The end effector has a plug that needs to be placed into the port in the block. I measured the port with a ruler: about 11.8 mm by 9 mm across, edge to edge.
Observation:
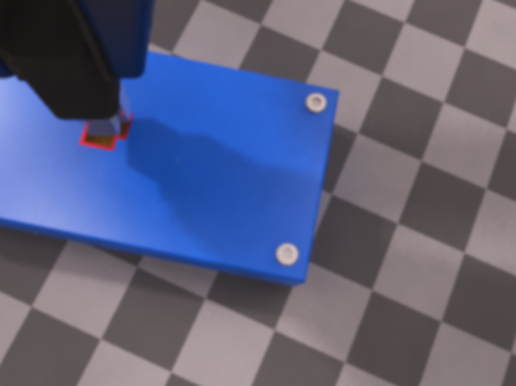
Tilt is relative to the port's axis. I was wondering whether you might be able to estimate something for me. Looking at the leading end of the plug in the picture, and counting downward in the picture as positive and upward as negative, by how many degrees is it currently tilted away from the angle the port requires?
+3°

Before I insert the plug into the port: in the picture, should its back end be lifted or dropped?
Dropped

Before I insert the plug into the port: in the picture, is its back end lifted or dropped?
Lifted

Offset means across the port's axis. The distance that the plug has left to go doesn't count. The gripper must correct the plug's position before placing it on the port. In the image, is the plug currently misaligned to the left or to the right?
To the right

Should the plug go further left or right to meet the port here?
left

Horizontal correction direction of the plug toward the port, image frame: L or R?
L

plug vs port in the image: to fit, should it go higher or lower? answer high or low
high

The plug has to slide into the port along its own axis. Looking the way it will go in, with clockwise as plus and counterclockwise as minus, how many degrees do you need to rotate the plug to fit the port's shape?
+14°
